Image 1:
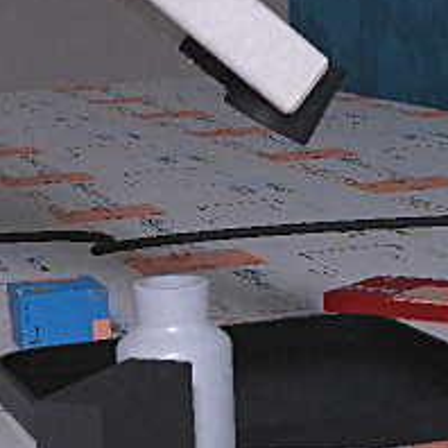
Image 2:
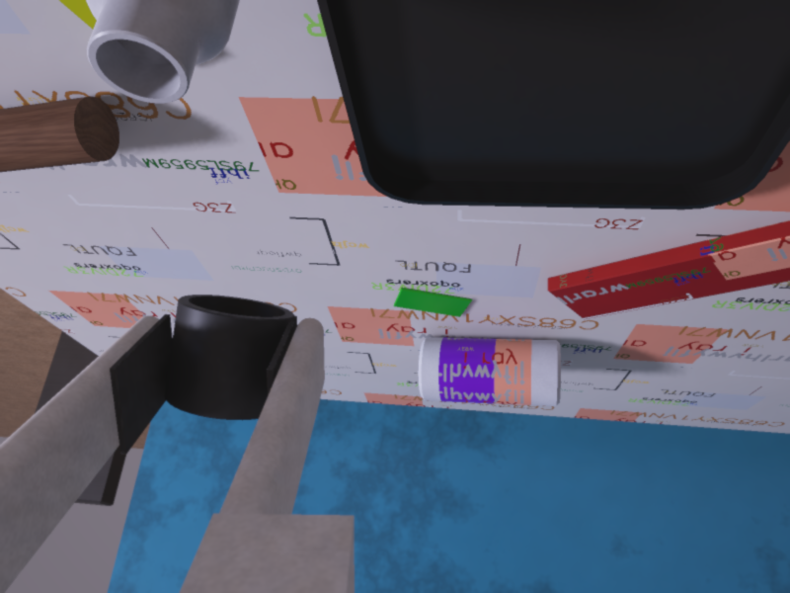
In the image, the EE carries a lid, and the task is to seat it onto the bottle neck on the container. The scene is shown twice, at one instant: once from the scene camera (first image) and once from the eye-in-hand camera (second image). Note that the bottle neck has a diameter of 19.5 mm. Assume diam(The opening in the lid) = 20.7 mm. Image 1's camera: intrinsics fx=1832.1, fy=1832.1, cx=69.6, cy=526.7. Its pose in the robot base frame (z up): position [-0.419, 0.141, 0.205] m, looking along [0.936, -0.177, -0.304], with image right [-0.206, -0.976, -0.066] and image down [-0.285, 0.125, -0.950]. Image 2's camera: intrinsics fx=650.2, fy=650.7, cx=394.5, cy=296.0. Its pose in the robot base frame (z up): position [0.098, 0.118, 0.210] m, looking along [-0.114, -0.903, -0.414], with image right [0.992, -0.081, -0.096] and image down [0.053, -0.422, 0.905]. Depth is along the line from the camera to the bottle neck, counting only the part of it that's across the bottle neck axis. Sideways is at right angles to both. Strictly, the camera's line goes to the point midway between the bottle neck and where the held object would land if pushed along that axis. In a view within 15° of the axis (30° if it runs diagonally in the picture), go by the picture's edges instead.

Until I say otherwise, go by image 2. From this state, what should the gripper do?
Swing the lid's back end 7 degrees left and 31 degrees towards the camera, pivoting on its leading end. Shift the lid 30.7 mm left and 19.8 mm towards the camera. Then guide it straight on.
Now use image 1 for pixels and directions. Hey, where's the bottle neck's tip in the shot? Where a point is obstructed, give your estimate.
(170, 281)
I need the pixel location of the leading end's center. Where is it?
(264, 122)
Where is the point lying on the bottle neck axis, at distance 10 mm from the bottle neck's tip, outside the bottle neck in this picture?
(168, 242)
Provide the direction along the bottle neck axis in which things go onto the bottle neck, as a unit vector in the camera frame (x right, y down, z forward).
[0.07, 0.95, 0.30]
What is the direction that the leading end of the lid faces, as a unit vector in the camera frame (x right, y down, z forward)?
[-0.46, 0.83, 0.30]
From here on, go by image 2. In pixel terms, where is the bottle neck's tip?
(138, 70)
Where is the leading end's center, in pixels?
(237, 306)
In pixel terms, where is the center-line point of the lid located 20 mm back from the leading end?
(224, 394)
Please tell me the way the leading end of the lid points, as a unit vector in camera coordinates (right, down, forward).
[0.18, -0.98, -0.12]
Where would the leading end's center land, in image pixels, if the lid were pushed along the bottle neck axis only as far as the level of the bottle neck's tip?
(267, 169)
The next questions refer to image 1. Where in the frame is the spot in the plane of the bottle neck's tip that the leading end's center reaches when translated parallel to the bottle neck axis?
(269, 259)
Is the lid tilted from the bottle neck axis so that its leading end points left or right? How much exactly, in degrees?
left, 31 degrees
